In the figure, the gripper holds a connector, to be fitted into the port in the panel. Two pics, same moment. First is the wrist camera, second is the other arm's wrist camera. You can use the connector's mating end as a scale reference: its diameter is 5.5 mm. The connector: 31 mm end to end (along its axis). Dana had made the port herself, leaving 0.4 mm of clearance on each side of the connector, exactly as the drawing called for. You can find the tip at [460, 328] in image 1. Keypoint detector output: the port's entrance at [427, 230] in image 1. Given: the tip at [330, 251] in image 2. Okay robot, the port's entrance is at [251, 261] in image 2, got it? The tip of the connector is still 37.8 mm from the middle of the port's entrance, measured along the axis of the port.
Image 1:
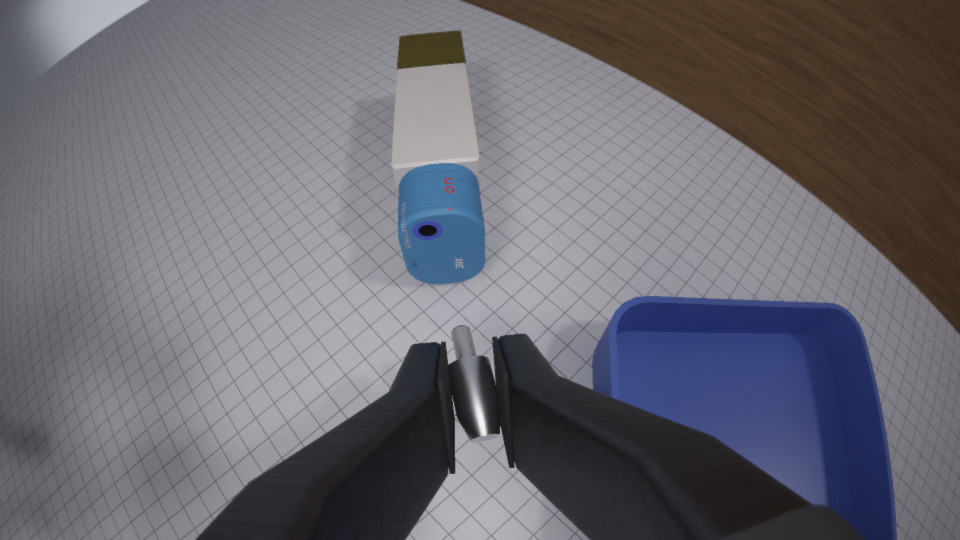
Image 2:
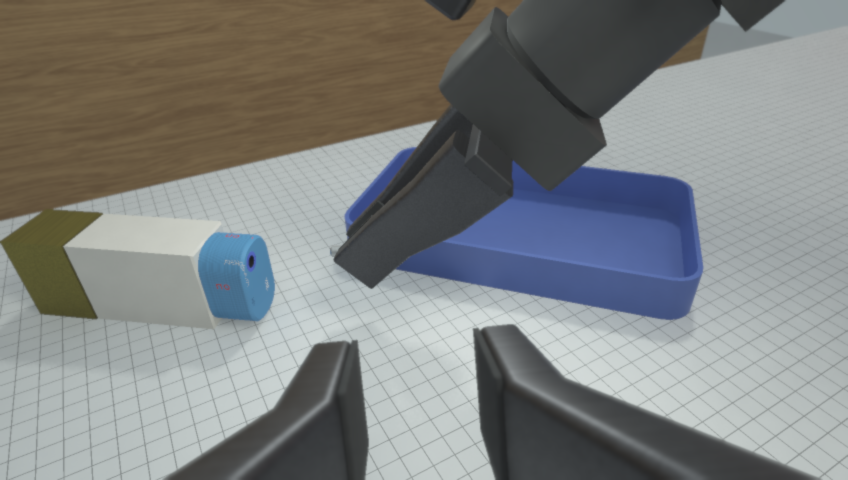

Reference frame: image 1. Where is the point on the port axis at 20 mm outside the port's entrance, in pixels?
[429, 282]
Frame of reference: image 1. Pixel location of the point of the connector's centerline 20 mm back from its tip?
[475, 396]
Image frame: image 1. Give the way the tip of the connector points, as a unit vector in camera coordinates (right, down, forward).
[-0.22, -0.82, 0.53]
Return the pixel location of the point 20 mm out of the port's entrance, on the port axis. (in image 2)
[290, 264]
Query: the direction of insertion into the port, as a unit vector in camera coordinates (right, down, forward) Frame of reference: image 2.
[-0.99, -0.07, 0.13]
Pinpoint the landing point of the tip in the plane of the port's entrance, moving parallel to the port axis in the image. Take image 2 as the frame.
[256, 246]
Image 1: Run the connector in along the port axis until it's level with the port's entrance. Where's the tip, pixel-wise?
[451, 221]
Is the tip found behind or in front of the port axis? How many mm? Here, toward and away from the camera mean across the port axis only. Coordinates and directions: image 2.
4 mm behind
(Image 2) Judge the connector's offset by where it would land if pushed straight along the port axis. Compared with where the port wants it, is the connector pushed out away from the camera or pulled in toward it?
Pushed out
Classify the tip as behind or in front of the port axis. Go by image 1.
in front
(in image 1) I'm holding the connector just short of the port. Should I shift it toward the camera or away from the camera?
I should shift it away from the camera.
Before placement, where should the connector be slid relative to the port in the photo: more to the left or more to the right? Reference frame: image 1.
It should be slid more to the left.
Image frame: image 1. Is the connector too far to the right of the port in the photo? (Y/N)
Y
